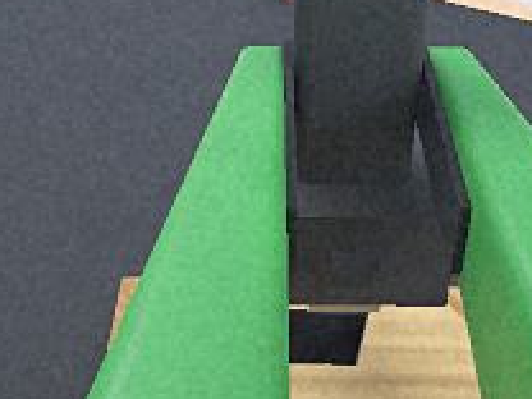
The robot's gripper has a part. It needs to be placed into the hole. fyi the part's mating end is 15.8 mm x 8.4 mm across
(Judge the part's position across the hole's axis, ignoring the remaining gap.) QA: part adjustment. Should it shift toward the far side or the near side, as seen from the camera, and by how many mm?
Near side, 1.7 mm
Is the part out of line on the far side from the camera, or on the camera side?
On the far side from the camera, 1.7 mm.
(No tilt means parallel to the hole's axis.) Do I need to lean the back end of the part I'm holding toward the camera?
No.
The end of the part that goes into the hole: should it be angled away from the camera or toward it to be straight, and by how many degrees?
Toward the camera, 2°
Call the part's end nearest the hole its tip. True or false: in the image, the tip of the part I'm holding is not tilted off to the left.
True
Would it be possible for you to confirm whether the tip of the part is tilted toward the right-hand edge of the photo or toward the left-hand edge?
It is tilted toward the right-hand edge.
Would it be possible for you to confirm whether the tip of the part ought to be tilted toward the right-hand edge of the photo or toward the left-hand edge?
It ought to be tilted toward the left-hand edge.
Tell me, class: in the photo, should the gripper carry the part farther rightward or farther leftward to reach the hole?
It should carry it farther leftward.
